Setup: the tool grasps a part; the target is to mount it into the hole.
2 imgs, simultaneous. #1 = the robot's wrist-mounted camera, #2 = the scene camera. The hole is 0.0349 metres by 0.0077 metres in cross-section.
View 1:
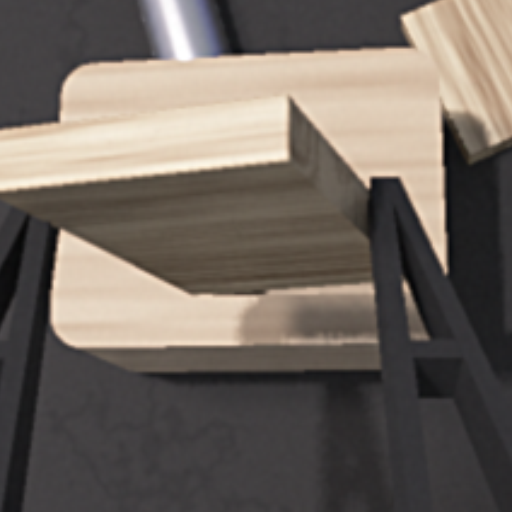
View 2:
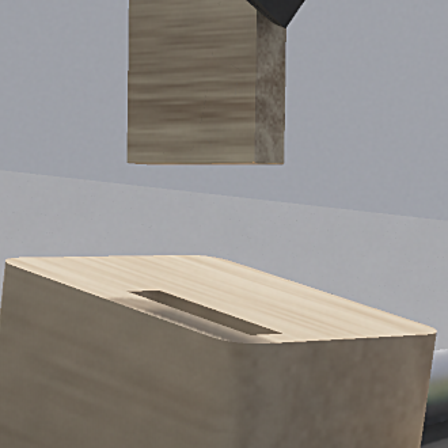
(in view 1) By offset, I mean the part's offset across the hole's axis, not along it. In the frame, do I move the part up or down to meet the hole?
up

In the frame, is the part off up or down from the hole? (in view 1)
down

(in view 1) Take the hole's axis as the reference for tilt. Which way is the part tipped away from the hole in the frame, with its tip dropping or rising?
dropping

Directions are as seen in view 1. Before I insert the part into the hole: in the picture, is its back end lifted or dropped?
Lifted

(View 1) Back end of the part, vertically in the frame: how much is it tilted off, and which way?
2°, up

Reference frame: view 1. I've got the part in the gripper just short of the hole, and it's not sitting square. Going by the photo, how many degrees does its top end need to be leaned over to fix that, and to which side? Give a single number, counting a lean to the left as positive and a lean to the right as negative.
-11°

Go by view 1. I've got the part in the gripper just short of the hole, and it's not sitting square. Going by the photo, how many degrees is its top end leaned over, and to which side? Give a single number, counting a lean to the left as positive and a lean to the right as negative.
11°
